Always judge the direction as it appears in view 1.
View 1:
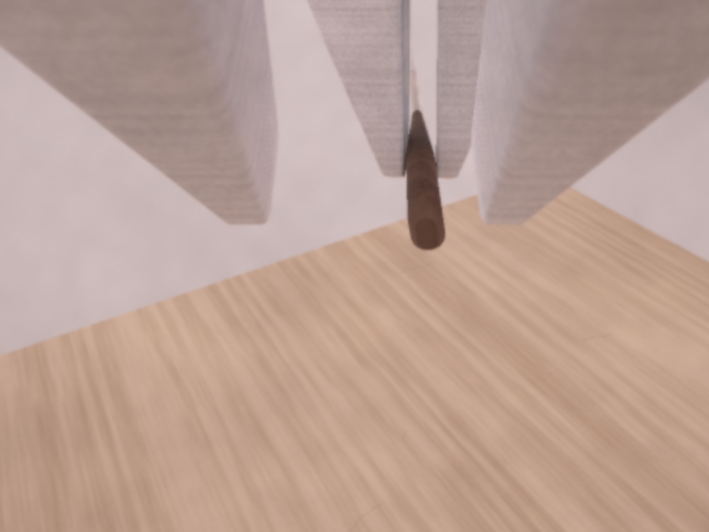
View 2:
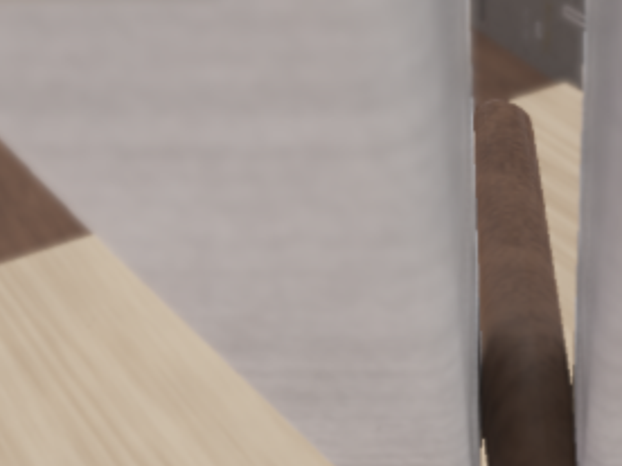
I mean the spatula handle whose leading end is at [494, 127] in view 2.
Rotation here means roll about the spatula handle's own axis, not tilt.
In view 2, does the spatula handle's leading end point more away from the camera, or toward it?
Away

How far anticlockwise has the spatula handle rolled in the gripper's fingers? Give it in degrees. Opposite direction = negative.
9

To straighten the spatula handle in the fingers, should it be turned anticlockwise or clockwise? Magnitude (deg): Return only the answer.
Clockwise, 9°
